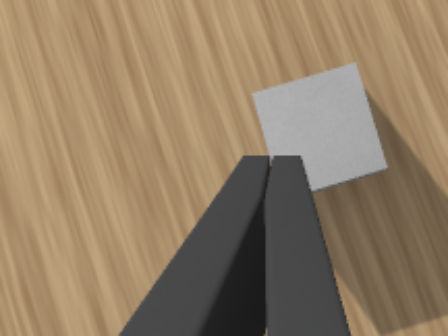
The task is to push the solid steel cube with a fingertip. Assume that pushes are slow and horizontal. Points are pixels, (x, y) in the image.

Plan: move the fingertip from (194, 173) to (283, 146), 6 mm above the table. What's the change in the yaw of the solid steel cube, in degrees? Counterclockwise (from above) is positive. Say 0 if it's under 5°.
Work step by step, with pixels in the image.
In the image, it goes mostly right.
The center of mass is at (320, 133).
The push's line passes through the center of mass.
Pushing right, through the center of mass, slides it with almost no turn.
Answer: 0
